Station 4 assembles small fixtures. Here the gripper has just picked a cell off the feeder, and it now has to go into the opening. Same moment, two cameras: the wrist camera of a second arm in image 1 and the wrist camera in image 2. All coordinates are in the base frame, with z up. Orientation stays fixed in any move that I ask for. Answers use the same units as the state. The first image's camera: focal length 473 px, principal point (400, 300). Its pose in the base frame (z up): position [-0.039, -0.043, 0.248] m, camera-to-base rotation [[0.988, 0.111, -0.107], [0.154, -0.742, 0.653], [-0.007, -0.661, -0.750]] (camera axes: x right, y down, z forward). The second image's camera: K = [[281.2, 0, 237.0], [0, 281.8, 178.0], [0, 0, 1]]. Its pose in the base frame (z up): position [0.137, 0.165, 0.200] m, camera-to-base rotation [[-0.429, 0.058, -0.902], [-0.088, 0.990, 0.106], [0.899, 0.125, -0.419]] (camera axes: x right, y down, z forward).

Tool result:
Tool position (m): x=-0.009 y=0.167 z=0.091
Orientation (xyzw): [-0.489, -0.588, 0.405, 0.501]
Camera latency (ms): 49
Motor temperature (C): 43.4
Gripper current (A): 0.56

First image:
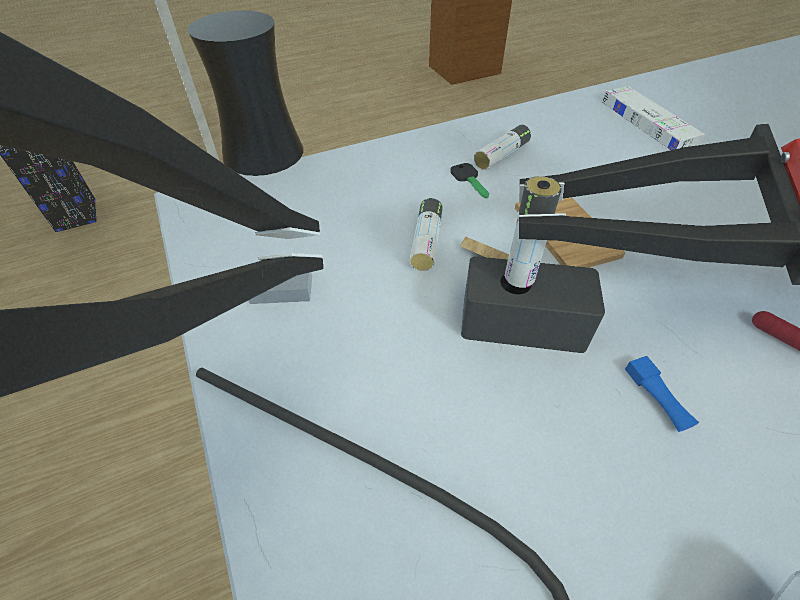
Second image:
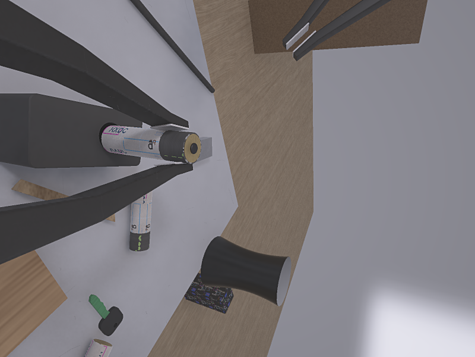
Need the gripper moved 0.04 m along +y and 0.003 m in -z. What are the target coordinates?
x=-0.009 y=0.207 z=0.088
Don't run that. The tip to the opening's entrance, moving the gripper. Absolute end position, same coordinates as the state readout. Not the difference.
x=-0.011 y=0.165 z=0.087
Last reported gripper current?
0.56 A
